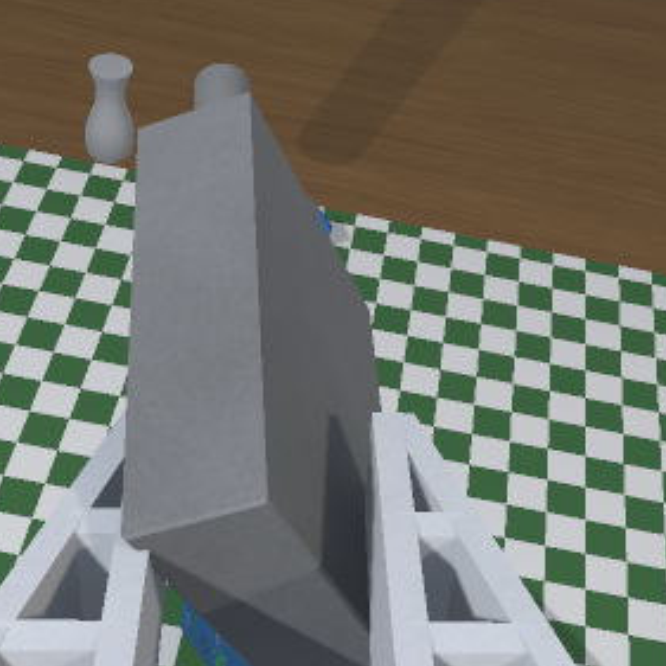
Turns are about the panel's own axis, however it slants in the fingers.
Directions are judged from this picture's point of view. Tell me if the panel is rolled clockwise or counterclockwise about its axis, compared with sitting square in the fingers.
counterclockwise

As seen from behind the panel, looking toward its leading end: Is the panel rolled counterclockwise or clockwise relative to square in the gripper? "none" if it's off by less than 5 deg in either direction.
counterclockwise

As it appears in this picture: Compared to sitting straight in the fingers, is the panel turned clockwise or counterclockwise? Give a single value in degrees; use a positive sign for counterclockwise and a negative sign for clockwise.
23
